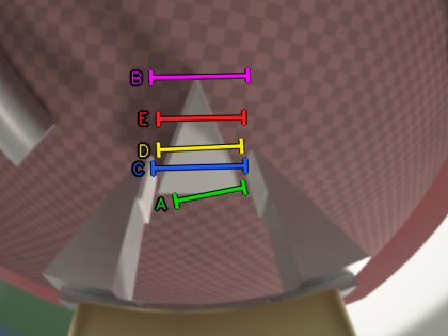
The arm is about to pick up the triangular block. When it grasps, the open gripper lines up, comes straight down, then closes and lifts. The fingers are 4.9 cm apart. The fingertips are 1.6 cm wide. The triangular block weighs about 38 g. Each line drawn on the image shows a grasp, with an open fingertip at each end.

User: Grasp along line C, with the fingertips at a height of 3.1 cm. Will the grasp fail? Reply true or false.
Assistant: true
